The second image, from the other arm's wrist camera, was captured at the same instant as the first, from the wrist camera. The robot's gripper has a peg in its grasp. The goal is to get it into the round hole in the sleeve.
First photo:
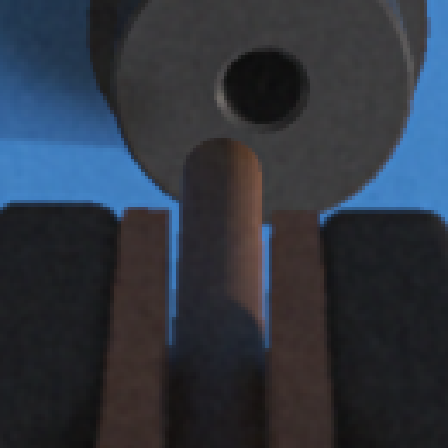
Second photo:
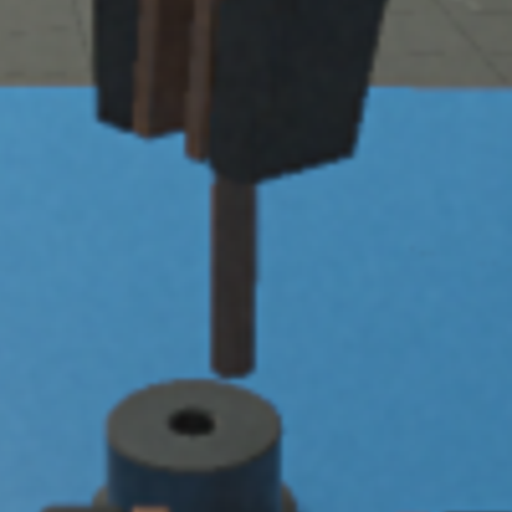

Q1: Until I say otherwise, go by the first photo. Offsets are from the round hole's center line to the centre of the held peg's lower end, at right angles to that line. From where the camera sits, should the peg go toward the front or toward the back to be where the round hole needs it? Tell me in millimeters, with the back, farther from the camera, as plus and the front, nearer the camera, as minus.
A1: -3.1 mm
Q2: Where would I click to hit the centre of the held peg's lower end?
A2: (221, 174)
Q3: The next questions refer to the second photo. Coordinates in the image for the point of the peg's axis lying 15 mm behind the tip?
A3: (234, 243)
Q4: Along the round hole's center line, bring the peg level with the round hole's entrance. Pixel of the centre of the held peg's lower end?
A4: (231, 420)
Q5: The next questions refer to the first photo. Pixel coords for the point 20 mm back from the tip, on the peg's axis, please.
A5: (218, 310)
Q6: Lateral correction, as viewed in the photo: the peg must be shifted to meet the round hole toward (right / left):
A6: Right
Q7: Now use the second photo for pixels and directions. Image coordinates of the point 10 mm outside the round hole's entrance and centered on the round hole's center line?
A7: (193, 342)
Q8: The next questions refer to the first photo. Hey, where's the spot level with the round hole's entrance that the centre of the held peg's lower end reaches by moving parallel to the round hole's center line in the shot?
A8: (220, 136)
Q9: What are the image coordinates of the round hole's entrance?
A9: (262, 89)
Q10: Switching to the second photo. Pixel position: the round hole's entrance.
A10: (193, 421)
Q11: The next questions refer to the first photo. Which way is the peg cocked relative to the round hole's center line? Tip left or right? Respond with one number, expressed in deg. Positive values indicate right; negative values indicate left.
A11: 1
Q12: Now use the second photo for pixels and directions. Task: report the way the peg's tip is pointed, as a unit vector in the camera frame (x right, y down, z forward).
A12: [-0.01, 0.83, 0.55]
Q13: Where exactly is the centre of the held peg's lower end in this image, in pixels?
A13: (232, 367)
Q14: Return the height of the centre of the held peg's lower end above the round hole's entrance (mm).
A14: 6.7
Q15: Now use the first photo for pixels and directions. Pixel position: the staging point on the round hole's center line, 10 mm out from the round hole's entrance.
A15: (266, 145)
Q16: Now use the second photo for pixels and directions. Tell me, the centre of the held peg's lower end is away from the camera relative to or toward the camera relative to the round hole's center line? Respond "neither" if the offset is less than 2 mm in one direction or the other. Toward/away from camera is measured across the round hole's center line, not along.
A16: neither
